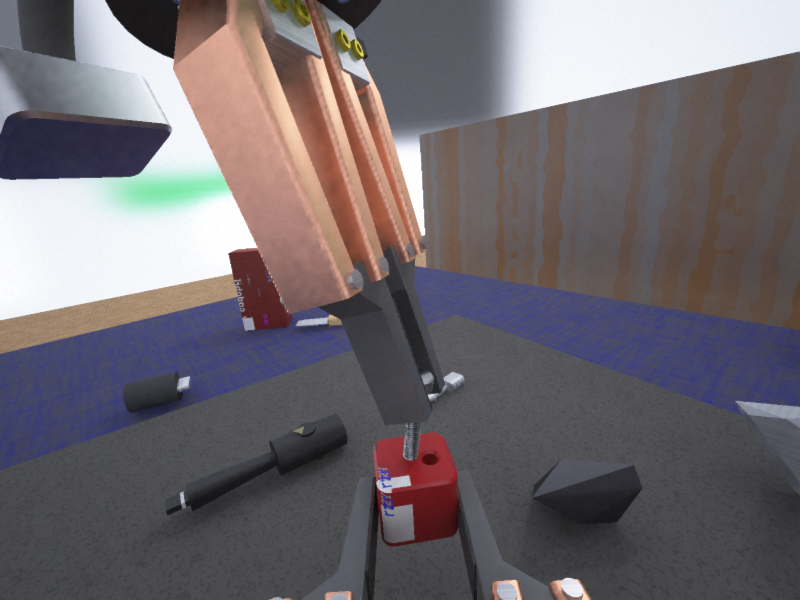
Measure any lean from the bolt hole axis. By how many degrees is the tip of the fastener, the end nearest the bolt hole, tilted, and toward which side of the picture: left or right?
8° to the left
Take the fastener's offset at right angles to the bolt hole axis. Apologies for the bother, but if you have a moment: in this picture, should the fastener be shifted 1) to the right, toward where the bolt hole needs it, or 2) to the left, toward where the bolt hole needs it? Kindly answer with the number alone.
1
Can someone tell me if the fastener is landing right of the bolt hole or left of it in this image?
It's landing left of it.
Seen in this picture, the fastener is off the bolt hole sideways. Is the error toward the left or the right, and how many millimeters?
Toward the left, 7 mm
